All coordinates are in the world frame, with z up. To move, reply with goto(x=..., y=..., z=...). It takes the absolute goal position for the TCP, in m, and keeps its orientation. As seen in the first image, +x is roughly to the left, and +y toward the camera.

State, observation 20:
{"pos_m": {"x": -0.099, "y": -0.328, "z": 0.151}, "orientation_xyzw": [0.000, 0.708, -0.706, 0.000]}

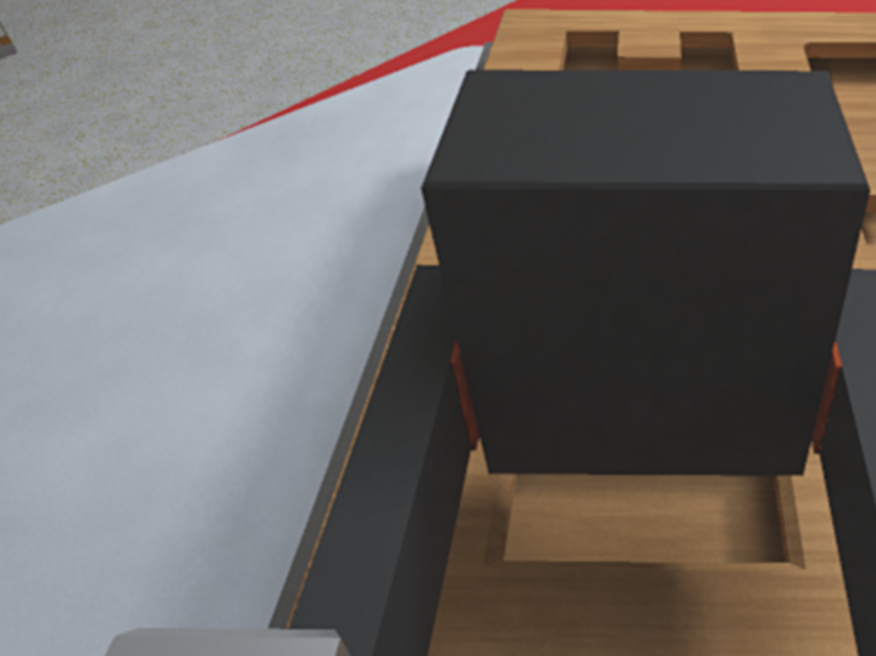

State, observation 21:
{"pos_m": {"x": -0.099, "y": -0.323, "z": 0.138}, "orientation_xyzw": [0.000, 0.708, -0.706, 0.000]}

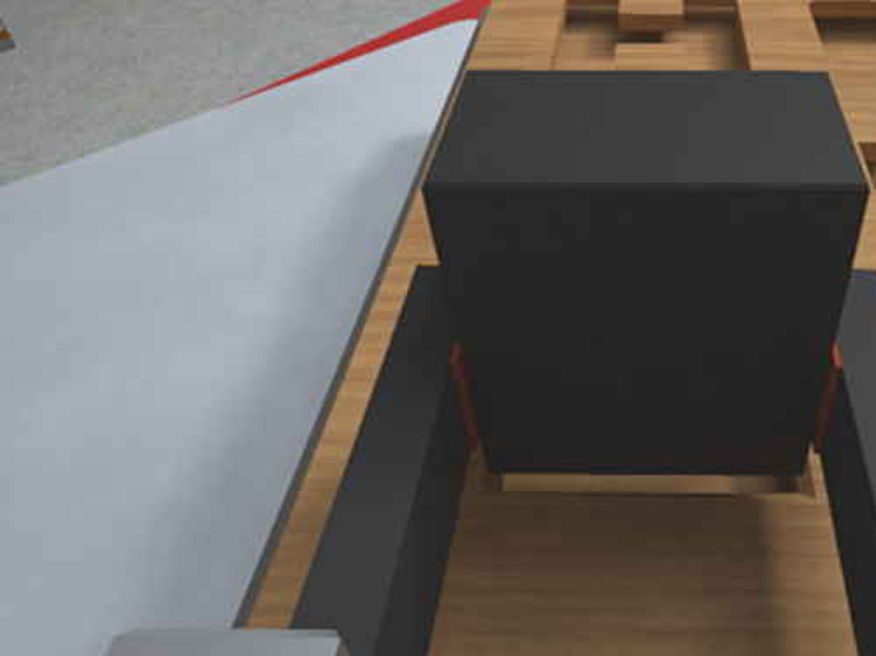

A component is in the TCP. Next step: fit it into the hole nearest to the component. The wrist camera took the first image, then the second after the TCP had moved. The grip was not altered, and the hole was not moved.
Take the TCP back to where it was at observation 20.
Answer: goto(x=-0.099, y=-0.328, z=0.151)
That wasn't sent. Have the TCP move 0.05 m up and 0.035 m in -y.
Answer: goto(x=-0.099, y=-0.358, z=0.188)
